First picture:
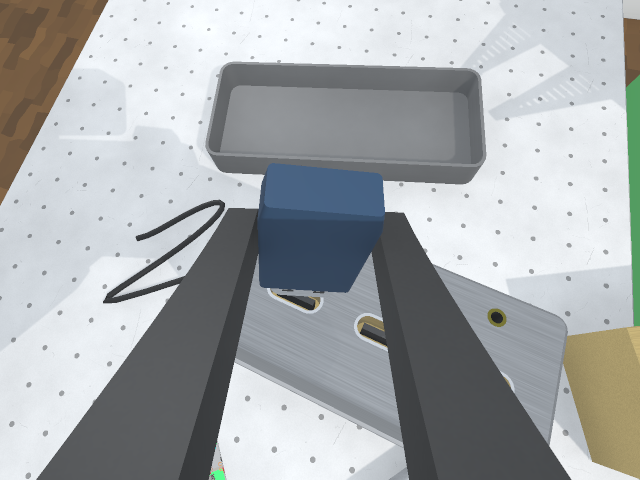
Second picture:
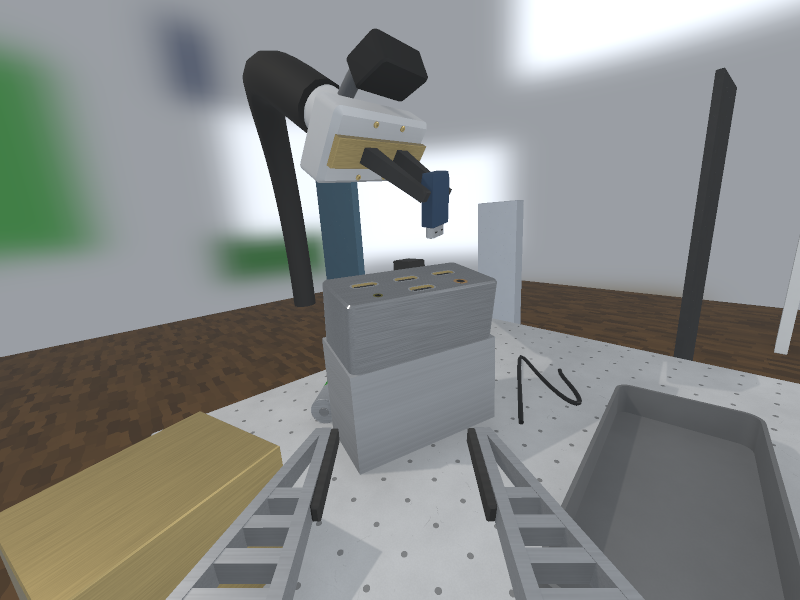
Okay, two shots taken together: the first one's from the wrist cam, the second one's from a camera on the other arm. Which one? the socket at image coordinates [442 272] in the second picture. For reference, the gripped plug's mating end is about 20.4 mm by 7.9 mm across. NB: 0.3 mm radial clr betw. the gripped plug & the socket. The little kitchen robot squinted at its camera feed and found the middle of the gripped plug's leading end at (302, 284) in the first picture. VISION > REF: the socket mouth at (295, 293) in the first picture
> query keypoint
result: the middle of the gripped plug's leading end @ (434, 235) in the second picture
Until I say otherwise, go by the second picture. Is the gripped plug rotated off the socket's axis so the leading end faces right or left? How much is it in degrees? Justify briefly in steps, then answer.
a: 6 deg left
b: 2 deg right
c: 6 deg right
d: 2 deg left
Leading end at (434, 235)
30 mm back along its center line: (435, 198)
If it were straight, that would be at (437, 198)
The difference has a component of 1.6 px left
At about 1.25 px/mm, that's 1.6 / 1.25 = 1.3 mm
Its tail end leans asin(1.3 / 30) = 2° that way, so its leading end points right
Answer: b
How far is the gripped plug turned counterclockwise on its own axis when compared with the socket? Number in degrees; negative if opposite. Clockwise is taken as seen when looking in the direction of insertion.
24
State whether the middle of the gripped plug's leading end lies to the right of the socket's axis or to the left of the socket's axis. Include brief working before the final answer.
Leading end at (434, 235), socket at (442, 272)
Gap along the axis ≈ 32.0 mm
Pushed straight in, it lands at (432, 272)
Its miss has a component of 10.2 px left
Scale that way ≈ 1.15 px/mm
Offset = 10.2 / 1.15 = 8.9 mm
Answer: left
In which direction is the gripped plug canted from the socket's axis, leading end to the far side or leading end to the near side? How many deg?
6 deg to the far side
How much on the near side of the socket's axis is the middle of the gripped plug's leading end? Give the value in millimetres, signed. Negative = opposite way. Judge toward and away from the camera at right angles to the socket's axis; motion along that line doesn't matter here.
-0.7
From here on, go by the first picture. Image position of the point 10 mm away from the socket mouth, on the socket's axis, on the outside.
(294, 284)
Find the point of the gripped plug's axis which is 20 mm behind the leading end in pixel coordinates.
(309, 256)
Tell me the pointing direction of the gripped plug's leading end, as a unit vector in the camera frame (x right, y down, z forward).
[-0.13, 0.47, 0.88]
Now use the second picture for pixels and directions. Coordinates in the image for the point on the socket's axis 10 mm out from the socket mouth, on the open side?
(443, 261)
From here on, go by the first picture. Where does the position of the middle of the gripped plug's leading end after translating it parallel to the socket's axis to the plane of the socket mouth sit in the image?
(304, 313)
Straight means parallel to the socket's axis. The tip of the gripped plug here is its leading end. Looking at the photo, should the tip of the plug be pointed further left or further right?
It should be pointed further right.
